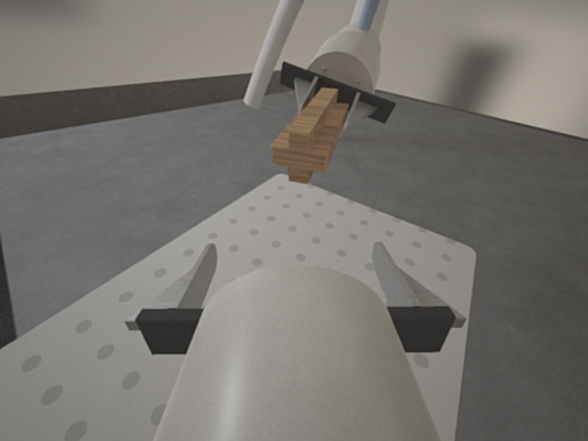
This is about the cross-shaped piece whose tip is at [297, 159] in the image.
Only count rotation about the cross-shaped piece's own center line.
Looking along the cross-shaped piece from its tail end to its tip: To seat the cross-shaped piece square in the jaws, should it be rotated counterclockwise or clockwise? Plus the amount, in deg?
counterclockwise, 14°
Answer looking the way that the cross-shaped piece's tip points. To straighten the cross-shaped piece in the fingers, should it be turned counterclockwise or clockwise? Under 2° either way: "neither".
counterclockwise
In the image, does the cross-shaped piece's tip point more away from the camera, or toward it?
toward
